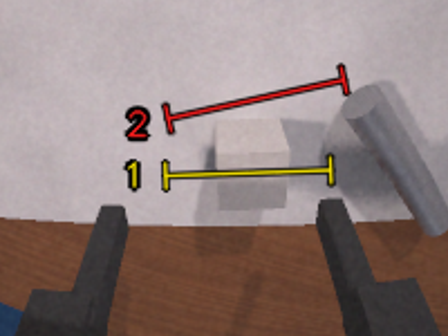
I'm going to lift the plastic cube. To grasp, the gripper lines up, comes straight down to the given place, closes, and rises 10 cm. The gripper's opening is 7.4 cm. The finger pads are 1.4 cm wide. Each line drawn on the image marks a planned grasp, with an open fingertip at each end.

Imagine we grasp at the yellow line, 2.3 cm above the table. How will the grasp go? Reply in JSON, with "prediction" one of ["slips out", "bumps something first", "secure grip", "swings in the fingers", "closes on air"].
{"prediction": "secure grip"}
